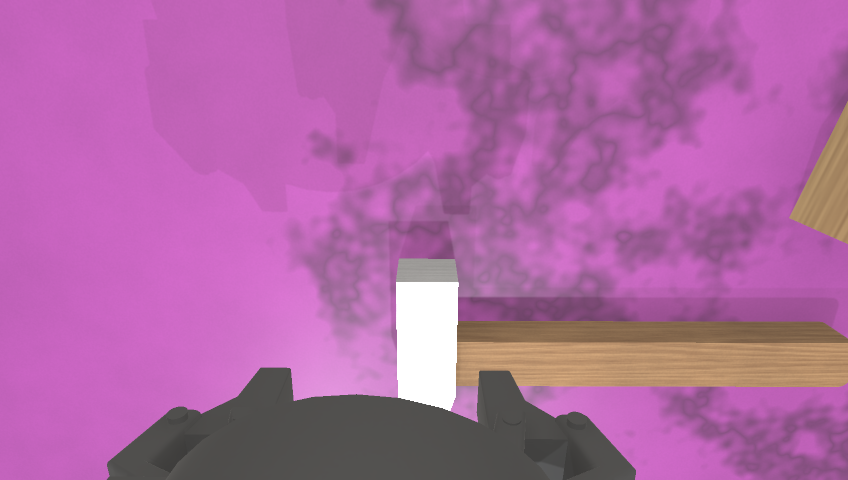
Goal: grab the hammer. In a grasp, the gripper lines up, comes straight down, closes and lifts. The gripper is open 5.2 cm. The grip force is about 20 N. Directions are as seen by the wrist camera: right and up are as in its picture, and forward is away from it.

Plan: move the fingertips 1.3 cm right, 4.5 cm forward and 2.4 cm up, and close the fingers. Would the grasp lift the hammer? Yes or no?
Yes

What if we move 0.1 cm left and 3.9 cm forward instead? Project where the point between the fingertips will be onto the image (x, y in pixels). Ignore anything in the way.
(390, 359)

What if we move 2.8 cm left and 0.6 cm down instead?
(284, 413)

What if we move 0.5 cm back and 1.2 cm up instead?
(384, 350)

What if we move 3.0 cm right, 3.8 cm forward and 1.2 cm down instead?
(478, 393)

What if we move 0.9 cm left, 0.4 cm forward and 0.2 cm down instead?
(356, 394)

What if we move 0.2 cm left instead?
(379, 391)

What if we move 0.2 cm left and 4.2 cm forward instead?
(387, 356)
